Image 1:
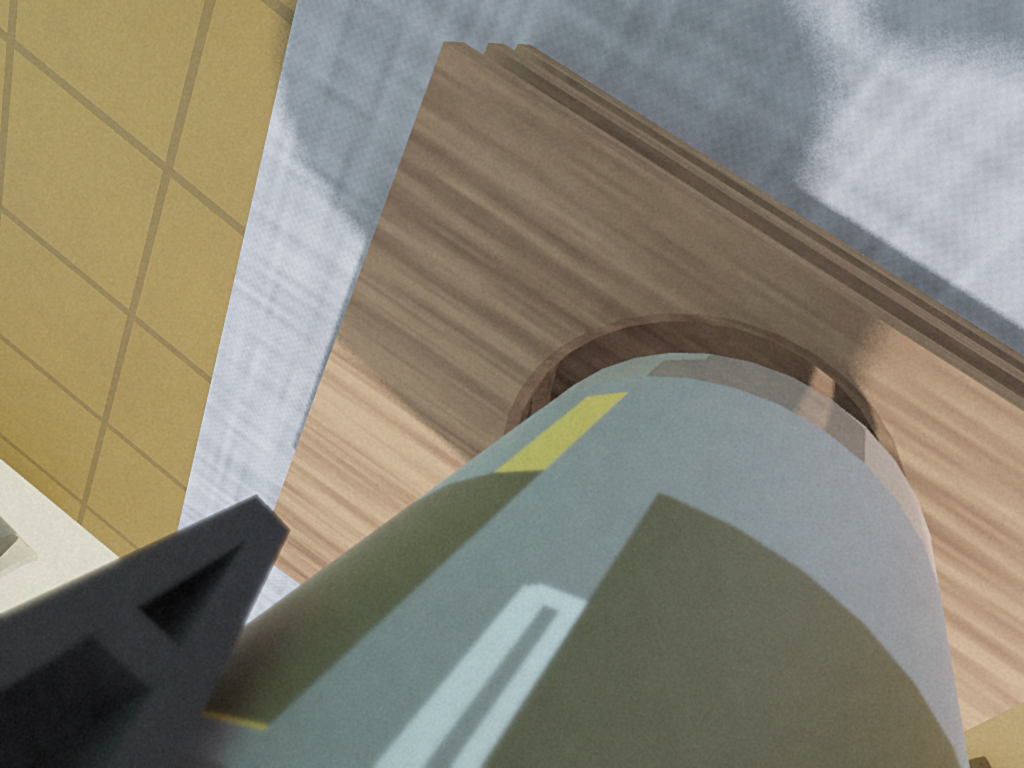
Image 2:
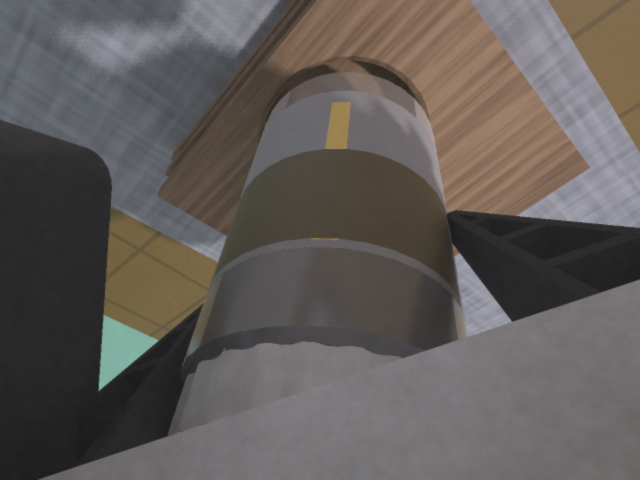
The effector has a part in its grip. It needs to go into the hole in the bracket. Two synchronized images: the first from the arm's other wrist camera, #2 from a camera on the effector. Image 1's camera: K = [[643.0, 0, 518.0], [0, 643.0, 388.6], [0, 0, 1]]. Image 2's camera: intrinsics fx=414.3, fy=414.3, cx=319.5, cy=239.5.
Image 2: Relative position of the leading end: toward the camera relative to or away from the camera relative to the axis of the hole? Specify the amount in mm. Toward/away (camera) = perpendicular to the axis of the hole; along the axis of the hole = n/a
Toward, 4.3 mm

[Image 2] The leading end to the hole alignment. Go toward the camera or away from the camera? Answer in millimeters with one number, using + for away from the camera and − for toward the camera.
+4.3

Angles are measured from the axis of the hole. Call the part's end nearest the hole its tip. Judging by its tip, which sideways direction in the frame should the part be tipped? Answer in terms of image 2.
Left

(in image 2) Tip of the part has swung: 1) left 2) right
2

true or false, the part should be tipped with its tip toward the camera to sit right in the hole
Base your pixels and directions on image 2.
false

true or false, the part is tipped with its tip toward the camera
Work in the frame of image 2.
true
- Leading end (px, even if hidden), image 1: [696, 543]
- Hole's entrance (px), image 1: [681, 498]
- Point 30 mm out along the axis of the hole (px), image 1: [646, 626]
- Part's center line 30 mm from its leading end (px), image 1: [636, 673]
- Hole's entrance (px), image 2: [344, 144]
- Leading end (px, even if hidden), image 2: [347, 152]
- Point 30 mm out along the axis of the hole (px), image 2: [353, 189]
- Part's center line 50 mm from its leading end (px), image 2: [338, 254]
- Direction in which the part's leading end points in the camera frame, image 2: [0.10, -0.72, 0.69]
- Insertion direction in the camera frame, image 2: [-0.06, -0.68, 0.73]
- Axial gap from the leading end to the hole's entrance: 12.7 mm
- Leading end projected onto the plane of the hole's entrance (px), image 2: [343, 134]
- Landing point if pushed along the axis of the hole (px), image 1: [706, 496]

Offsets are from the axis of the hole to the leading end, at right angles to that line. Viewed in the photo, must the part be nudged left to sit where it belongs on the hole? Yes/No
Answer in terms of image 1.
Yes

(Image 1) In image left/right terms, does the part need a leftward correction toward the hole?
Yes

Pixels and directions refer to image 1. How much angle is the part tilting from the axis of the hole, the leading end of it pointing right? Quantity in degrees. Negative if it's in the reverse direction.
+6.6

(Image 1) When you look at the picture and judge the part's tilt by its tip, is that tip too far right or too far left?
The tip is too far right.
